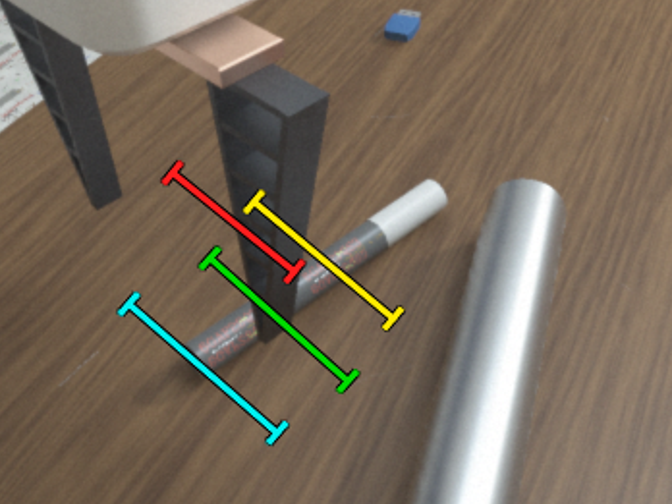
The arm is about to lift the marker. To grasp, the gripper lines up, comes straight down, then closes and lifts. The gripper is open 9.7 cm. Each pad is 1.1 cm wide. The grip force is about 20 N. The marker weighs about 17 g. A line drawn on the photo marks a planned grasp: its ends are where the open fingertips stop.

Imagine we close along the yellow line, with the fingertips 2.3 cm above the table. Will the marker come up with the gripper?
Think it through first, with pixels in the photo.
Open fingertips: (254, 201) and (393, 318)
Way in: clear.
Between the pads: nothing. They close 0.7 cm short of it.
Answer: No
